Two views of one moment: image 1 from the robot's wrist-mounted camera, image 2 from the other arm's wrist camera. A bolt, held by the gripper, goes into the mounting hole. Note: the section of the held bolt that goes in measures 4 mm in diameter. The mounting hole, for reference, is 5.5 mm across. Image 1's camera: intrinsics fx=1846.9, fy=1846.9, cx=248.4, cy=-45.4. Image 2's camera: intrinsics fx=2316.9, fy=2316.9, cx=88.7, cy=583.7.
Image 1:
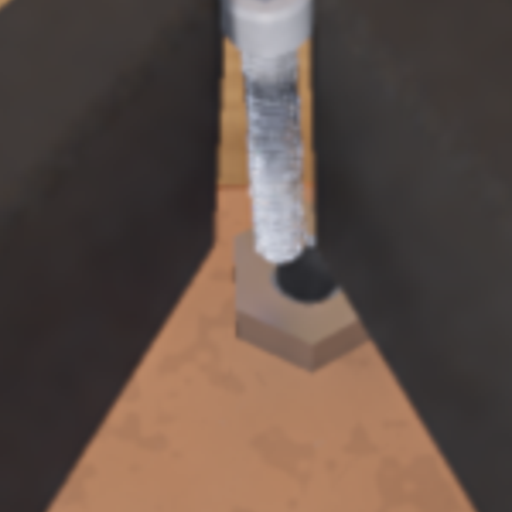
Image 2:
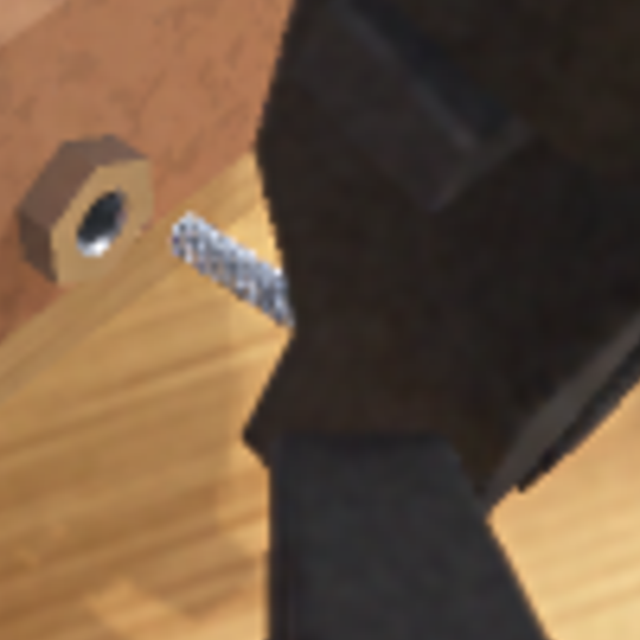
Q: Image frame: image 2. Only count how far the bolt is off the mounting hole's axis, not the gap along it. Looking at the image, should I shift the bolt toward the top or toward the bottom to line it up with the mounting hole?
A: Shift it toward the bottom of the image.
